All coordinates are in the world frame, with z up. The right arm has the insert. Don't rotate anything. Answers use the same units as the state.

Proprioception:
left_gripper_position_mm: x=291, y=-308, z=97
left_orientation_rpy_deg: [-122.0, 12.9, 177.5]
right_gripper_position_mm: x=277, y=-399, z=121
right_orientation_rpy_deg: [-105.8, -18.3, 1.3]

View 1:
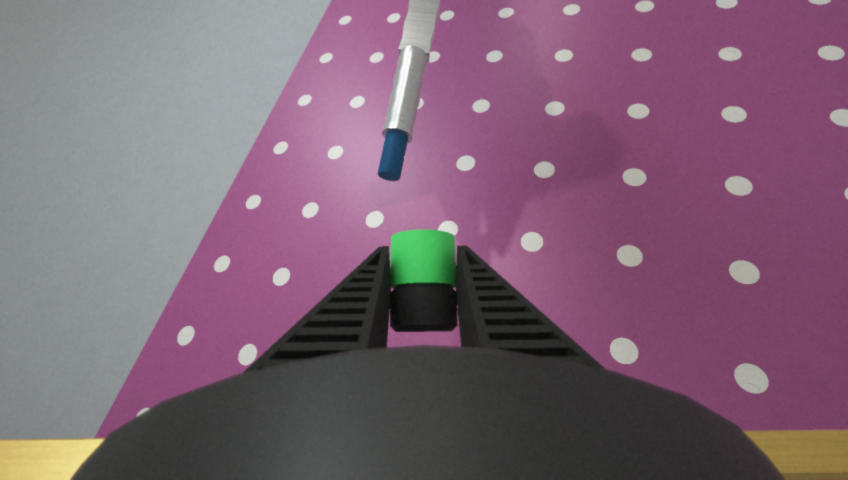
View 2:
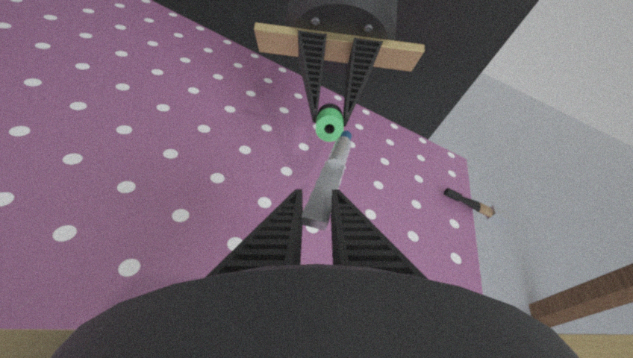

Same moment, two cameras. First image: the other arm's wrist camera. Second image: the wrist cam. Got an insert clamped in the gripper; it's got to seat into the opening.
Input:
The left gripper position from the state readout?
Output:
x=291, y=-308, z=97
